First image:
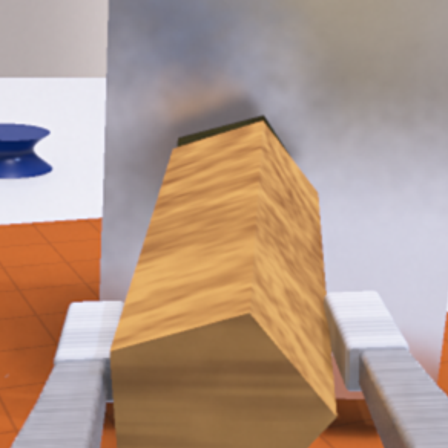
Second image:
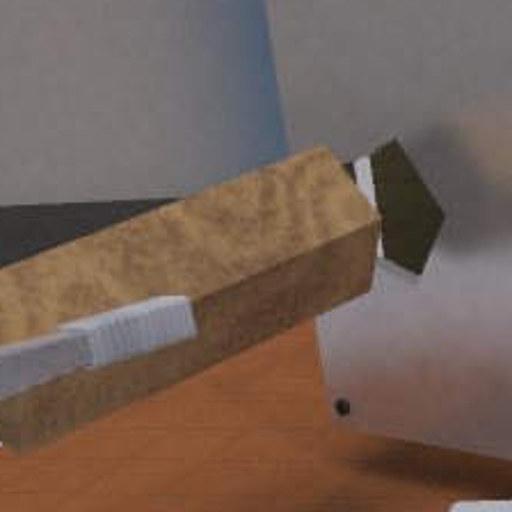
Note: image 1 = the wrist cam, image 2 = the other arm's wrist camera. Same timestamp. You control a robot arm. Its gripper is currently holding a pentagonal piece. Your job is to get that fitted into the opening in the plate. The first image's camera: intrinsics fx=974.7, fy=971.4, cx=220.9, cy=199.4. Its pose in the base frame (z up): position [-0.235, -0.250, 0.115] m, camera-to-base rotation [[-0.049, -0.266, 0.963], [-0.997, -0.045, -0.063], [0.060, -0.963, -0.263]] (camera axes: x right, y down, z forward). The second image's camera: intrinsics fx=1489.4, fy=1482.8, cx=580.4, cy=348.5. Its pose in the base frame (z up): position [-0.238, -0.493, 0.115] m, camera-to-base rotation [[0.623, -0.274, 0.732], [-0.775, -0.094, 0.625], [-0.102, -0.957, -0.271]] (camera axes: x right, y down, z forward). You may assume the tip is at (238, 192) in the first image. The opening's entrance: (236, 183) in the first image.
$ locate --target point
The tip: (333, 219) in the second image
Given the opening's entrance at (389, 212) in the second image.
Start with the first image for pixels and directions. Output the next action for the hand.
Swing the pentagonal piece's tail end 6° right and 7° up in the image, pivoting on its tip. Twist it 5° clockwise, as seen from its tail end. Shift the pentagonal piece 1.8 mm down in the image. Then slide it straight in.

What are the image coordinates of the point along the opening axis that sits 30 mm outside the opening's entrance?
(246, 222)

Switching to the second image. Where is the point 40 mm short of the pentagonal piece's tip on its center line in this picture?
(162, 292)

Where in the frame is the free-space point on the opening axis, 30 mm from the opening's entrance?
(277, 245)

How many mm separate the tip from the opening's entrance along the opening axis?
14.5 mm

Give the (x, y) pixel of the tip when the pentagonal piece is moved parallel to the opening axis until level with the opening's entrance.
(386, 204)

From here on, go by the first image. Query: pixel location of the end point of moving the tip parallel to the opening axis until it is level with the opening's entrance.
(234, 175)
